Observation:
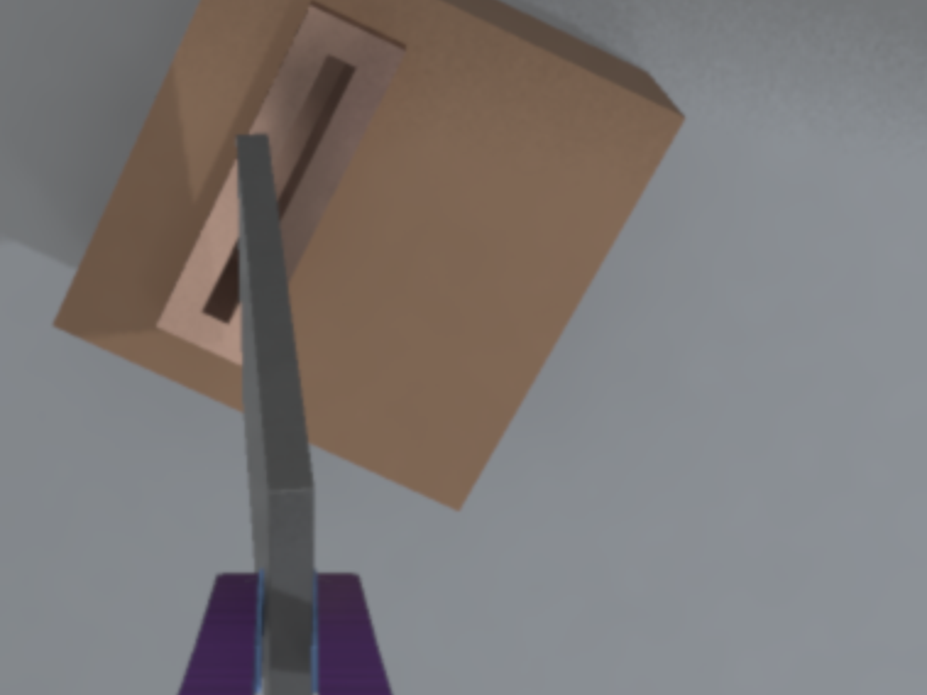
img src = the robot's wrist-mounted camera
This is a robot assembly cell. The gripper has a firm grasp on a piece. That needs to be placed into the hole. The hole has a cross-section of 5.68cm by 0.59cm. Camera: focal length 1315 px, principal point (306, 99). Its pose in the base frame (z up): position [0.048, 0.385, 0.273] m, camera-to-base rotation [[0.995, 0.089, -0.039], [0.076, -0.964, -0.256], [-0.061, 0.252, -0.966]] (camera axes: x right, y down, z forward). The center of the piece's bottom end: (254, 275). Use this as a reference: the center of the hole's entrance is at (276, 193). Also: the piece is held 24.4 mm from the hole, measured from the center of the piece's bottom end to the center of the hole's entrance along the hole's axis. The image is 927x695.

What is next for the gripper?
Swing the piece's rear end 12 degrees to the left and 11 degrees toward the viewer, pivoting on its leading end. Twist it 25 degrees clockwise, as seen from its rear end. Shift the piece 6.9 mm toward the viewer. Then slide it straight in.
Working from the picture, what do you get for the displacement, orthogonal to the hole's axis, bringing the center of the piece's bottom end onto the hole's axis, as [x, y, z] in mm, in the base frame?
[1.4, 6.7, 0.0]
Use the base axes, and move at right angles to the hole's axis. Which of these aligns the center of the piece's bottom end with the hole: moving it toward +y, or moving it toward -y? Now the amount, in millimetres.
+y, 6.7 mm
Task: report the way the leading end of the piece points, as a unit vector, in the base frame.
[-0.17, 0.22, -0.96]
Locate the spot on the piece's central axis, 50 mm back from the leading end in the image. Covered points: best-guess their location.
(274, 490)
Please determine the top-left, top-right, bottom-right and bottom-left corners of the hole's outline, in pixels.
(327, 53), (357, 67), (228, 325), (201, 312)
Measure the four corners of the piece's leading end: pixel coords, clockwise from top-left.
(236, 134), (267, 132), (270, 401), (242, 403)
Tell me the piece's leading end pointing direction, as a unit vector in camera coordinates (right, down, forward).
[-0.09, -0.47, 0.88]
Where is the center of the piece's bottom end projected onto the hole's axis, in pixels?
(265, 239)
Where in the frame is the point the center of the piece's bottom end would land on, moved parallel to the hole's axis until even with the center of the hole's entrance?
(267, 226)
